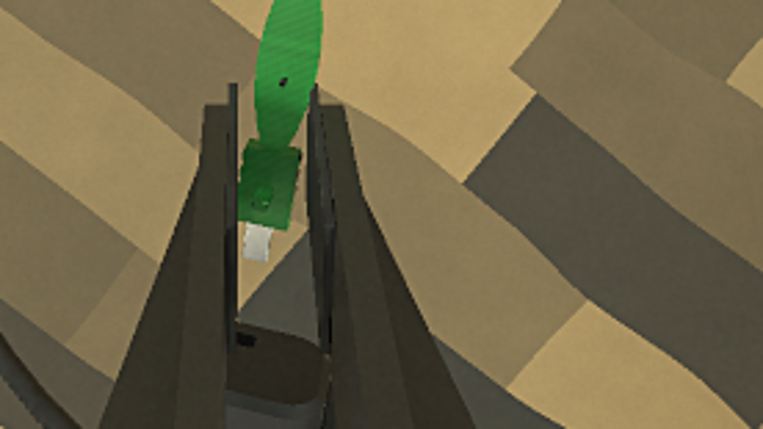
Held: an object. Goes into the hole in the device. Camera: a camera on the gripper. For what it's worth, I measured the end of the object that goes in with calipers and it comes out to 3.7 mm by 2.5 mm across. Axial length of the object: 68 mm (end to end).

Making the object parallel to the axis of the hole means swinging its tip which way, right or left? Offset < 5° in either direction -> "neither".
neither
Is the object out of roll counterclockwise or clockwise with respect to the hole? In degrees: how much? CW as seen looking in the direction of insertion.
Hard to tell from this view: somewhere between 10° clockwise and 34° counterclockwise. I'd look again from closer, or from another side.
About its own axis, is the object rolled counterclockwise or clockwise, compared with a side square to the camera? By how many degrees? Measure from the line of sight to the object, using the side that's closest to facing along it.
Hard to tell from this view: probably between 22° clockwise and 21° counterclockwise. I'd look again from closer, or from another side.
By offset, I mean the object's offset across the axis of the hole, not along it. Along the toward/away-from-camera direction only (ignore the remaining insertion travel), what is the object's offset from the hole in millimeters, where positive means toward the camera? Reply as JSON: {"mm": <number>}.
{"mm": -3}
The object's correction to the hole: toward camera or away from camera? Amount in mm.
Toward camera, 3 mm.
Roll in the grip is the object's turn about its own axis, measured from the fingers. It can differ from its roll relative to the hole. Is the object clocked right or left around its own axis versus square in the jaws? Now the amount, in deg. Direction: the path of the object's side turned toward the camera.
Hard to tell from this view: somewhere between 46° left and 2° left. I'd look again from closer, or from another side.
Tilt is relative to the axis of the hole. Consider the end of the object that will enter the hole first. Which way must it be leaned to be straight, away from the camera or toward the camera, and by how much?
Away from the camera, 4°
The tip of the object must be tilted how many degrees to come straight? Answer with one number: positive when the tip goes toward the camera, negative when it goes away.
-4°
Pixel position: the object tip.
[255, 256]
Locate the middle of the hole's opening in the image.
[241, 339]
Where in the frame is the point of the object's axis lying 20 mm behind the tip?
[277, 128]
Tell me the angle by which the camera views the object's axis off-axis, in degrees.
64
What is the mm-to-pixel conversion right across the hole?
6.9
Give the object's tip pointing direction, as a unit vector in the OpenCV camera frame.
[-0.15, 0.96, 0.23]
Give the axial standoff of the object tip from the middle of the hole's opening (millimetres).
12
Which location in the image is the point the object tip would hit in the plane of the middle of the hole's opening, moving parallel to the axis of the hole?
[242, 325]
